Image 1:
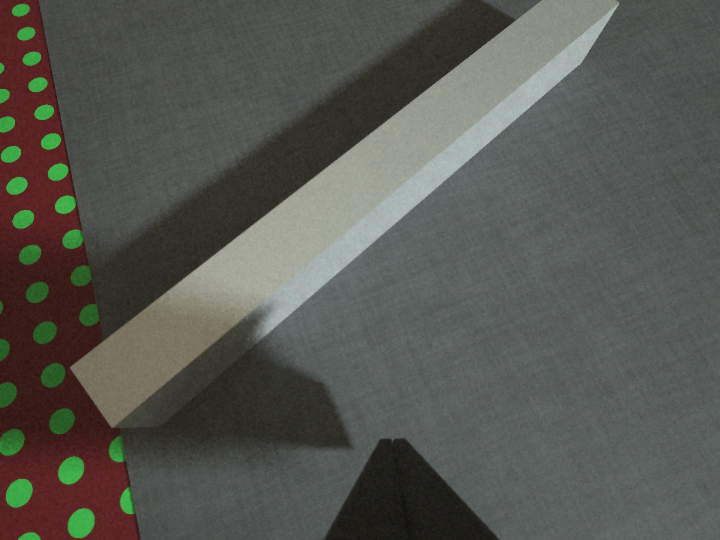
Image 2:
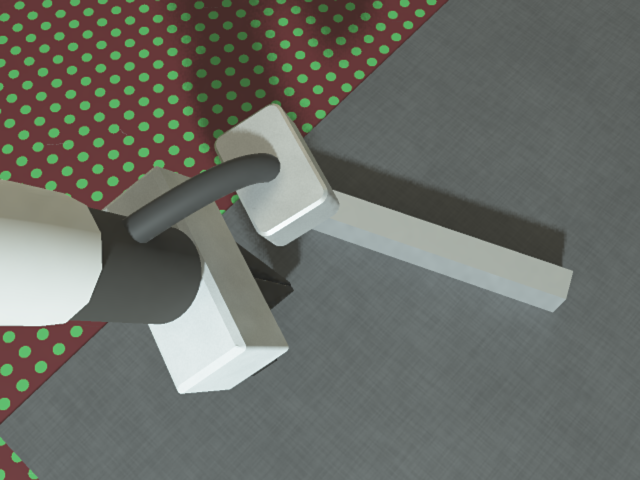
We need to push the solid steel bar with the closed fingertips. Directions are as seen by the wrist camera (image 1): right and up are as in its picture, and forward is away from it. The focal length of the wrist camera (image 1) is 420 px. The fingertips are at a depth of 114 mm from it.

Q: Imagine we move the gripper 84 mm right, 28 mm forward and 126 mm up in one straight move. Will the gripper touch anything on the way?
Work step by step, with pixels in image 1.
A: Path of the gripper's tip: (392, 462) to (634, 53)
Height above the table: 15 mm to 31 mm
Nothing is in the way.
Answer: No

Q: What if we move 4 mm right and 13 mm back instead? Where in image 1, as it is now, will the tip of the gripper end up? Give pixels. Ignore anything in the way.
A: (413, 487)

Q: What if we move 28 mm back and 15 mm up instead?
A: (402, 454)

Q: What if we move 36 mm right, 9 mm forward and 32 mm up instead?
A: (512, 339)

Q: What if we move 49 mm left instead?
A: (211, 462)

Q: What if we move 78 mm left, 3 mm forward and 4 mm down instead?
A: (112, 472)
